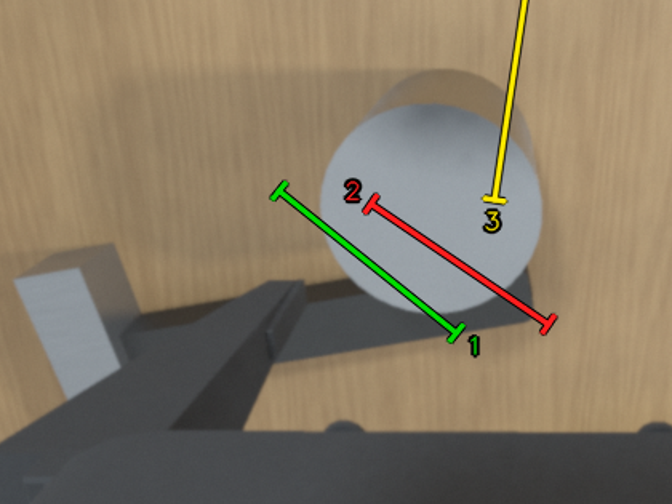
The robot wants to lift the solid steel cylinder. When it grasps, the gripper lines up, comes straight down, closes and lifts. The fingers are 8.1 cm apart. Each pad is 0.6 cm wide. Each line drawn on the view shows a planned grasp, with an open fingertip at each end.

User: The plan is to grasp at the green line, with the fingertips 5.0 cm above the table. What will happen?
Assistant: It slips out as the fingers close.
